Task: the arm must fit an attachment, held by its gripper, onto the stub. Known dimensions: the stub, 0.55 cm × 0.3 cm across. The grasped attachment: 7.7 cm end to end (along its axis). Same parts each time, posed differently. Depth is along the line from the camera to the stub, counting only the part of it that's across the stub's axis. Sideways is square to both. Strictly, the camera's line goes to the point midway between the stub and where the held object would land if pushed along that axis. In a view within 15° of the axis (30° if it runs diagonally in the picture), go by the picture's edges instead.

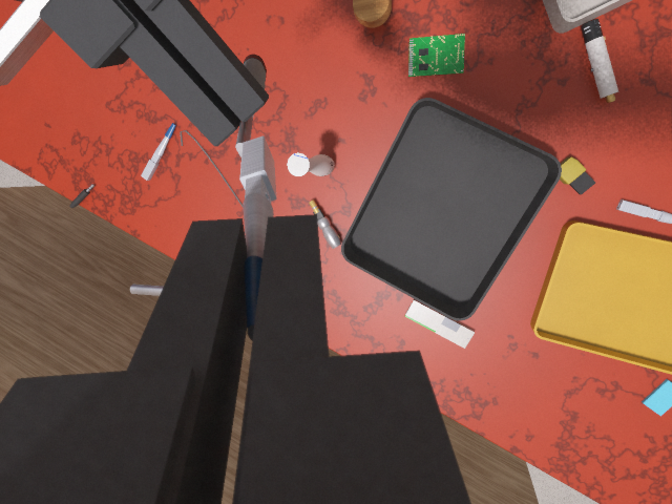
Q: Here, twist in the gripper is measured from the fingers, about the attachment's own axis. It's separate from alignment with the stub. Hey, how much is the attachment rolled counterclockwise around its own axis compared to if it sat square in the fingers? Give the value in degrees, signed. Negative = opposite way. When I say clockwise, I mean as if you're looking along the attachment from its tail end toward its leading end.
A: 14

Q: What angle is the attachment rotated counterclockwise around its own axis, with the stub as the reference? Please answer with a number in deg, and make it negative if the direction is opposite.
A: -3
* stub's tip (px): (242, 150)
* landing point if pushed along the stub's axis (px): (259, 149)
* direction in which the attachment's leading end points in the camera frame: [-0.14, -0.59, 0.80]

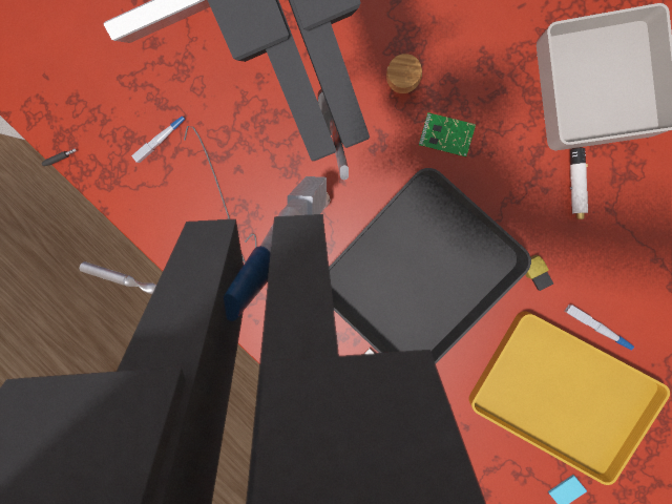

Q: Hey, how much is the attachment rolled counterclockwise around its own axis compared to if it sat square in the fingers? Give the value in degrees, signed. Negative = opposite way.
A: -3

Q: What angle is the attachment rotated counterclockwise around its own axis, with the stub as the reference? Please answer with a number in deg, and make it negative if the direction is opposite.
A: -2
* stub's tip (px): (344, 172)
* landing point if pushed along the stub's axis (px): (314, 179)
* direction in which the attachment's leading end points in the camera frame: [0.15, -0.38, 0.91]

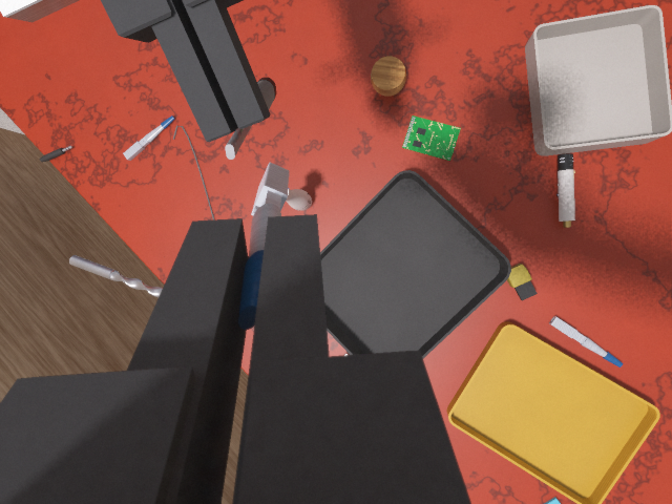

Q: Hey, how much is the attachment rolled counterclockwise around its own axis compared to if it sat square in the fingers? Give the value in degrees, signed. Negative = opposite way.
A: -28

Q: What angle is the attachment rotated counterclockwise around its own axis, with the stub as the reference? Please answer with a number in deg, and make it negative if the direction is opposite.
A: -28
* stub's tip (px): (230, 152)
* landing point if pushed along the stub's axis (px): (277, 167)
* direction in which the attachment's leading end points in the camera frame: [-0.07, -0.45, 0.89]

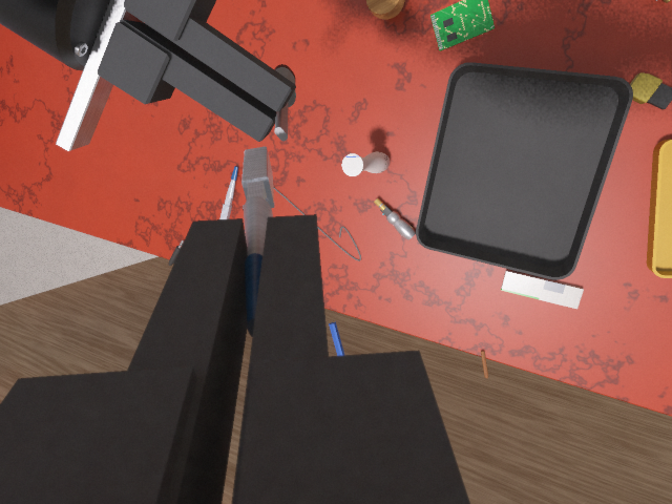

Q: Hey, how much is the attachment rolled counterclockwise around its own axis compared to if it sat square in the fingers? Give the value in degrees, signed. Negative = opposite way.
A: 6

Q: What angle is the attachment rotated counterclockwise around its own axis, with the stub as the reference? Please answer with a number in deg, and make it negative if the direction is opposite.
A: -30
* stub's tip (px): (281, 134)
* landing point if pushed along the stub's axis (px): (261, 145)
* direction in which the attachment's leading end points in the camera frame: [-0.14, -0.54, 0.83]

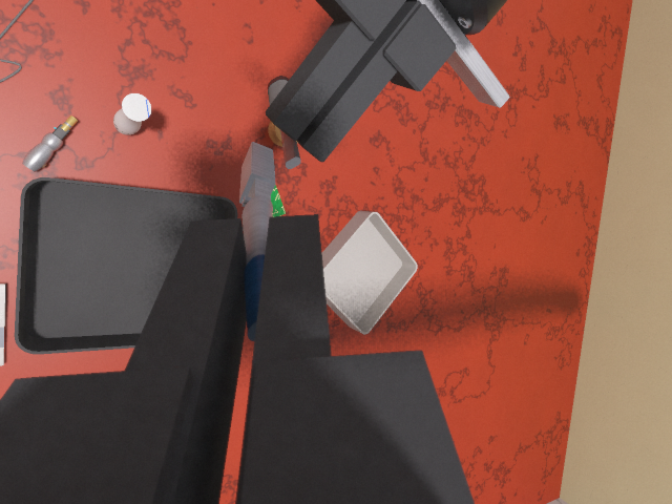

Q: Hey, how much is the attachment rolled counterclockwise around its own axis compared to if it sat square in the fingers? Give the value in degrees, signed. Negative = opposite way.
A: -28

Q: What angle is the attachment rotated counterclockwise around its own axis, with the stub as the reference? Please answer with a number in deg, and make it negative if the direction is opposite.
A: 36
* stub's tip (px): (293, 163)
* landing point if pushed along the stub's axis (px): (257, 158)
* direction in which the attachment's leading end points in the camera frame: [-0.15, -0.56, 0.82]

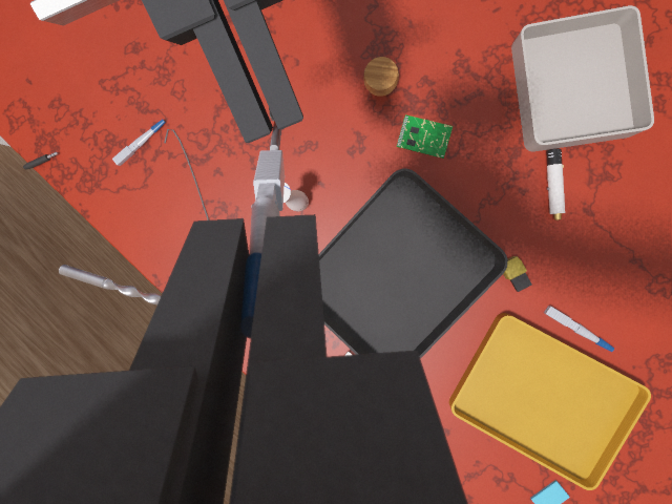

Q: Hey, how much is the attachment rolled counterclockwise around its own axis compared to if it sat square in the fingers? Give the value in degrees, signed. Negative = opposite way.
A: 0

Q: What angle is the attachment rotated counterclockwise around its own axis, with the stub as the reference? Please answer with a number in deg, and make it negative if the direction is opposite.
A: 0
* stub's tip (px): (274, 152)
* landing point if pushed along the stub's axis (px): (274, 152)
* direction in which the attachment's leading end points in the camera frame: [-0.07, -0.53, 0.85]

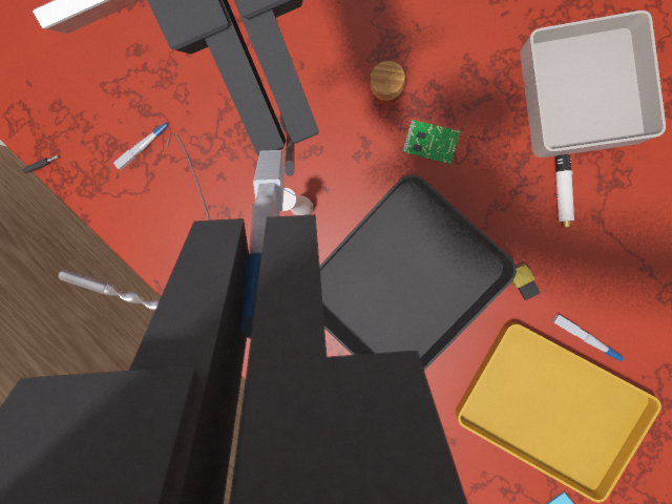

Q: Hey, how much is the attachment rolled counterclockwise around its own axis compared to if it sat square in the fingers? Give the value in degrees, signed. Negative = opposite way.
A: 0

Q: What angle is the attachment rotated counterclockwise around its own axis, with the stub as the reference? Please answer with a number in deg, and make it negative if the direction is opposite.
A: 0
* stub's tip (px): (289, 168)
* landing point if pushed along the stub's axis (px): (272, 163)
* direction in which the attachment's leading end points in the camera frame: [-0.07, -0.53, 0.85]
